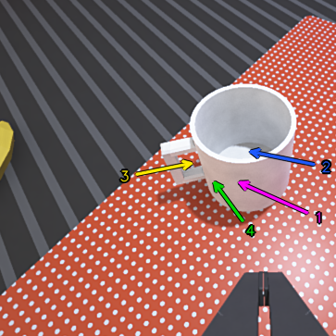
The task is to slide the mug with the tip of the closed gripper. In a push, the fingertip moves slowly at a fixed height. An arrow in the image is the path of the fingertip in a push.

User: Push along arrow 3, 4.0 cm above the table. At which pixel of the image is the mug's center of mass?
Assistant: [240, 156]

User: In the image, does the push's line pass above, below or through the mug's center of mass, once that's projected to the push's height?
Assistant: Through it

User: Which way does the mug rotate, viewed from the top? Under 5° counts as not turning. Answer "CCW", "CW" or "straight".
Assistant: straight
